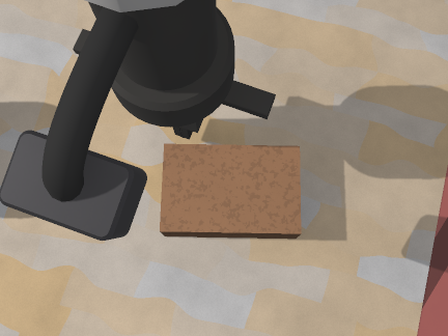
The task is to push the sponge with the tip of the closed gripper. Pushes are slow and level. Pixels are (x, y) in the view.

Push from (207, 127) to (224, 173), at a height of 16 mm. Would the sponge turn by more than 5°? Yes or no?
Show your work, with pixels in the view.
In the view, it goes mostly down.
The center of mass is at (231, 192).
The push's line passes through the center of mass.
Pushing down, through the center of mass, slides it with almost no turn.
Answer: No
